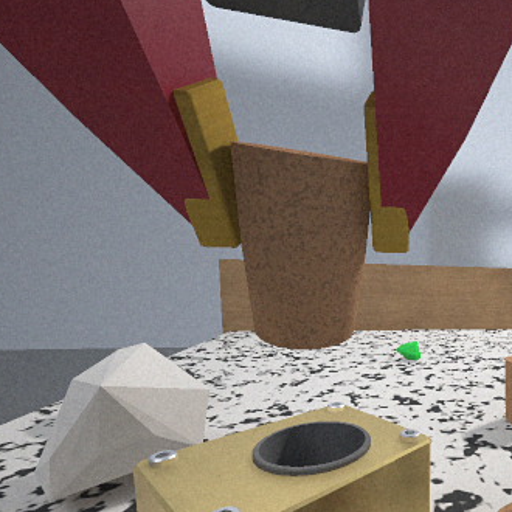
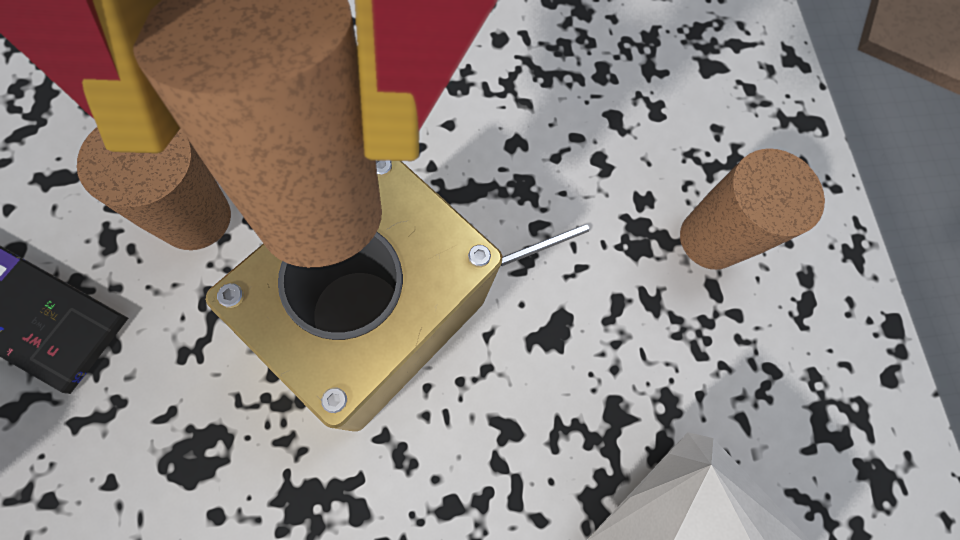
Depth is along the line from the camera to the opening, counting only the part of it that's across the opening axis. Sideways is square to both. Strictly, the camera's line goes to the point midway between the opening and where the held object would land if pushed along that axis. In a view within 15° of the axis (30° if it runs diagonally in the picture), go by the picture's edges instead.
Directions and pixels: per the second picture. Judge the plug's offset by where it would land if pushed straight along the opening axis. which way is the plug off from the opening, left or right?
right

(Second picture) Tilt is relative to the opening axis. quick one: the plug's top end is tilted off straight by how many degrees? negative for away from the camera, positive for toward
-17°

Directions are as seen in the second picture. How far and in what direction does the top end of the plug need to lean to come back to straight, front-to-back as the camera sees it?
17° toward the camera

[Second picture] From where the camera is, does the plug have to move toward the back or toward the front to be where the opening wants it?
front
